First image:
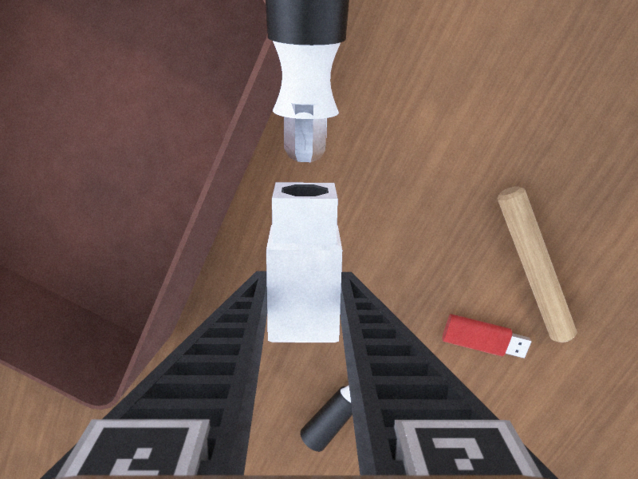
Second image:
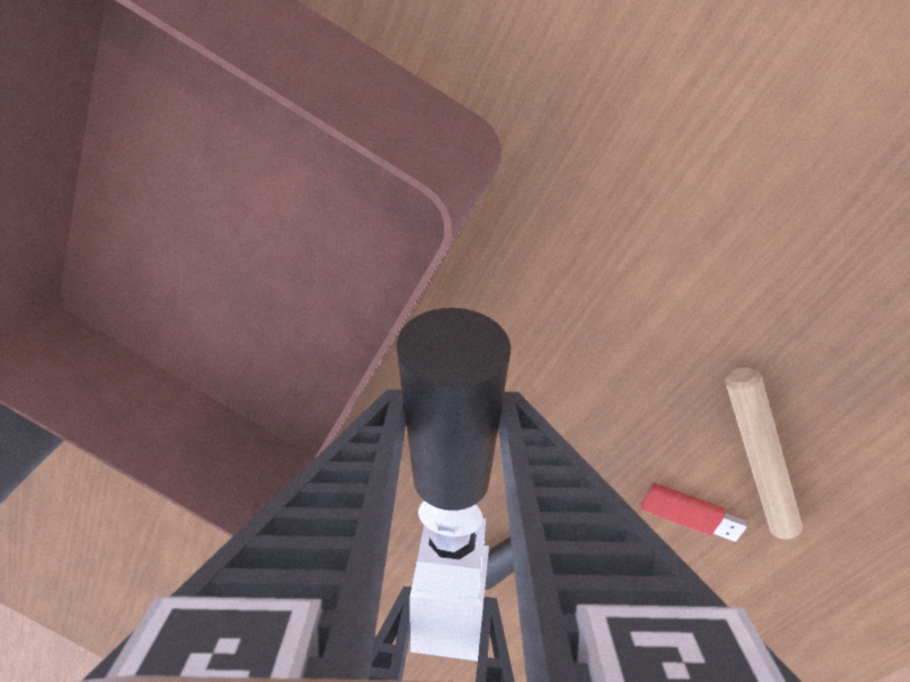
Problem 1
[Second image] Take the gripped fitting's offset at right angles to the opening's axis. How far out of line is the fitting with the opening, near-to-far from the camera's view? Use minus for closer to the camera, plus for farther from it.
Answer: -7.5 mm

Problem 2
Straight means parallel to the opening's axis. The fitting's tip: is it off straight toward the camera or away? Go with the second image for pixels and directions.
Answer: Away, by 12°.

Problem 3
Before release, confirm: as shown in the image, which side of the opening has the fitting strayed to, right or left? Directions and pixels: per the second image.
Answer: Left

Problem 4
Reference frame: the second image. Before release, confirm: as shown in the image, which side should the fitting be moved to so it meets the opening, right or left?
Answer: Right

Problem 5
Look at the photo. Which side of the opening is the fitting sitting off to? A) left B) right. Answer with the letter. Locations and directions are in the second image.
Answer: A
